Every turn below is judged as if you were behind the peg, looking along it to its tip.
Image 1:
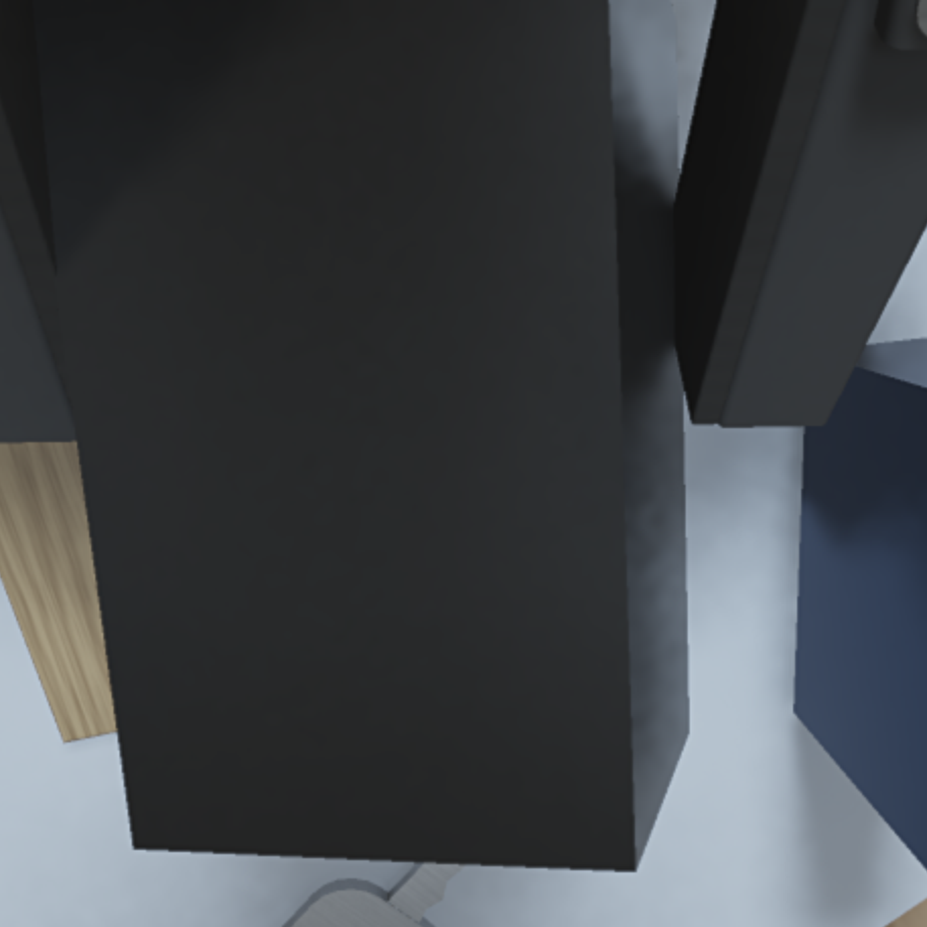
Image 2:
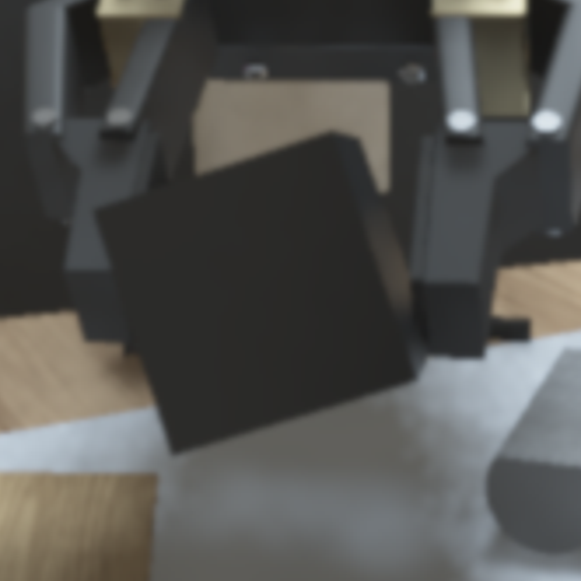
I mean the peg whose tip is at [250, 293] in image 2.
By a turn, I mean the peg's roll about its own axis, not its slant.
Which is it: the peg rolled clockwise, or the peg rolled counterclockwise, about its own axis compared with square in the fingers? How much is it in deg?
19° clockwise
